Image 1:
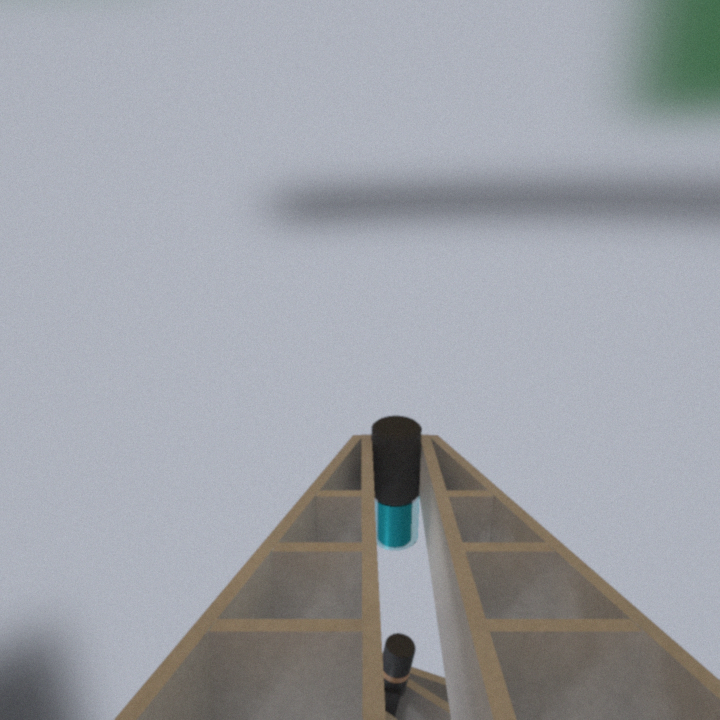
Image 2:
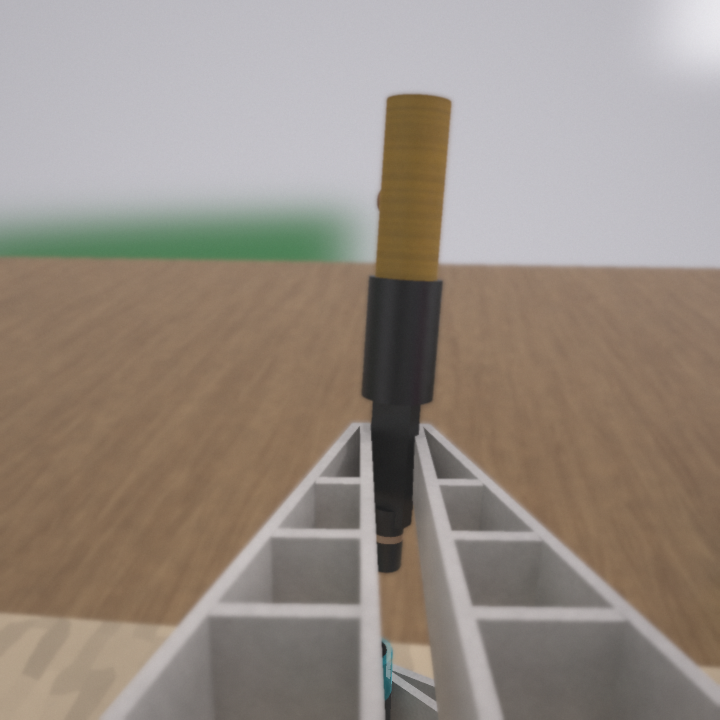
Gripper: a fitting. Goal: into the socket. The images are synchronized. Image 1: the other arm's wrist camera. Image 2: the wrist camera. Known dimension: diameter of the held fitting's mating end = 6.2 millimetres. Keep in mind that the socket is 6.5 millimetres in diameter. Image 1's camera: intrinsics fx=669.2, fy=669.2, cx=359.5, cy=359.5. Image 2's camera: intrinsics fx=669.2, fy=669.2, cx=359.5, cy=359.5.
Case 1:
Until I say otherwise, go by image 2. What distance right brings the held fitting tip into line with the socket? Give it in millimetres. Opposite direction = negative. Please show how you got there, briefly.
Leading end at [384, 565], socket at [370, 649]
Gap along the axis ≈ 22.9 mm
Pushed straight in, it lands at [381, 663]
Its miss has a component of 10.9 px right
Scale that way ≈ 5.02 px/mm
Offset = 10.9 / 5.02 = 2.2 mm
Answer: -2.2
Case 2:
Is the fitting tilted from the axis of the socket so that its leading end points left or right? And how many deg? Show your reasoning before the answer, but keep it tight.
Leading end at [384, 565]
50 mm back along its center line: [404, 295]
If it were straight, that would be at [393, 303]
The difference has a component of 12.1 px right
At about 6.02 px/mm, that's 12.1 / 6.02 = 2.0 mm
Its tail end leans asin(2.0 / 50) = 2° that way, so its leading end points left
Answer: Left, 2°
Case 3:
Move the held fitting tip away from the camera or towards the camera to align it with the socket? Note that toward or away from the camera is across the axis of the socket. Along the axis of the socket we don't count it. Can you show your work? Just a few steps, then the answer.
Image 2: leading end at [384, 565], socket at [370, 649]
Image 1: leading end at [400, 645], socket at [394, 537]
Let g be the gap along the axis, d the offset away from image 2's camera, and s the offset to the right in image 2
s ≈ 2.2 mm
In image 2 it looks 14.3 mm out along the axis: 0.74 g + 0.68 d - 0.01 s = 14.3
In image 1 it looks 20.8 mm out along the axis: 0.8 g - 0.36 d + 0.48 s = 20.8
Solving: g = 22.9 mm, d = -3.9 mm
Answer: Away
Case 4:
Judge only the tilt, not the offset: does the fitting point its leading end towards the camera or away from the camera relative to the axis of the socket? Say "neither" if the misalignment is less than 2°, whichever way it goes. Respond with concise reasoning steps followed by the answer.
If it were straight, the fitting would be seen about 54° from end-on
It's seen about 63° from end-on
Its tail end leans 63 - 54 = 9° away from the camera, so its leading end points towards the camera
Answer: Towards
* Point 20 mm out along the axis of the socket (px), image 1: [392, 618]
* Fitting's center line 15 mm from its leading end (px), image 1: [388, 695]
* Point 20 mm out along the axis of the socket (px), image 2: [372, 565]
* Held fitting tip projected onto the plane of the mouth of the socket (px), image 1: [403, 550]
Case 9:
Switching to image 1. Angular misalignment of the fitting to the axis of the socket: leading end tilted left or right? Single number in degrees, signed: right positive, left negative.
9
